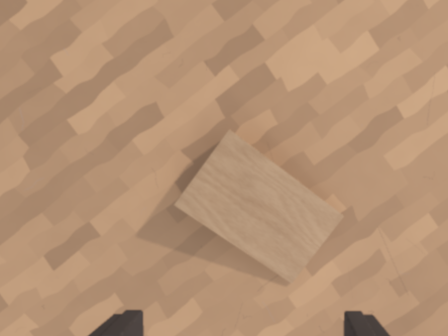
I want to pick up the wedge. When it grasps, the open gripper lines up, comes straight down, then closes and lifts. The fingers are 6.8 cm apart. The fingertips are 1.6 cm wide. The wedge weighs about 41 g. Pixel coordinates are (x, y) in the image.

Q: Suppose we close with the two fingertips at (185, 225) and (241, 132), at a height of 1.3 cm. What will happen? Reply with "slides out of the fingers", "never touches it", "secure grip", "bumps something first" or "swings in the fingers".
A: secure grip
